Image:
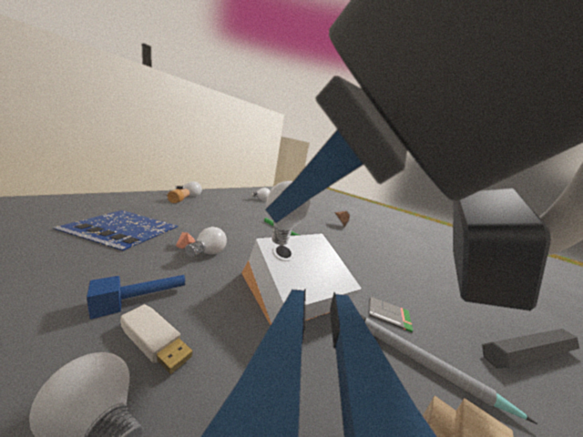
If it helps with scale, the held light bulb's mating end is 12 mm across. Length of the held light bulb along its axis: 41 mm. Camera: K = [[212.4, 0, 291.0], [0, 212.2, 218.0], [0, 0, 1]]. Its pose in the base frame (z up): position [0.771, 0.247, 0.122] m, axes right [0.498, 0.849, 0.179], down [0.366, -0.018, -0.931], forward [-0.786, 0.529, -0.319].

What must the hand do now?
Tilt the held light bulb's tail end 9° right and 8° towards the camera, pivoting on its leading end. Shift the held light bulb 5.8 mm right and 11.0 mm away from the camera. Then slide it straight in.
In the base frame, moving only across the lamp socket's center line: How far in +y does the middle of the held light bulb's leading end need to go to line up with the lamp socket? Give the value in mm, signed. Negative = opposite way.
+11.6
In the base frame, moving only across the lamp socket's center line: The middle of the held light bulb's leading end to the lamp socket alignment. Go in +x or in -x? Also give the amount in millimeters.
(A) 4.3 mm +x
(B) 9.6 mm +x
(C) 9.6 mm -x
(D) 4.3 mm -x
D
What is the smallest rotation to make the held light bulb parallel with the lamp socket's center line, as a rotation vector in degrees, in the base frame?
[-1, 11, 1]
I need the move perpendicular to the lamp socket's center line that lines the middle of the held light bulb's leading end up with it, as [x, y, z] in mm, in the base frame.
[-4.3, 11.6, 1.5]
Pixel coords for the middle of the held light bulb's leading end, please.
(279, 240)
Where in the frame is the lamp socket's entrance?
(283, 251)
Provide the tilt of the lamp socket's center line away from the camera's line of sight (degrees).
47
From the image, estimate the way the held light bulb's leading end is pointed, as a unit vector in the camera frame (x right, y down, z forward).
[-0.22, 0.87, 0.44]
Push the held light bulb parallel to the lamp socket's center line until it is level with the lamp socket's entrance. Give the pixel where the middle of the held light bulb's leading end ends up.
(272, 258)
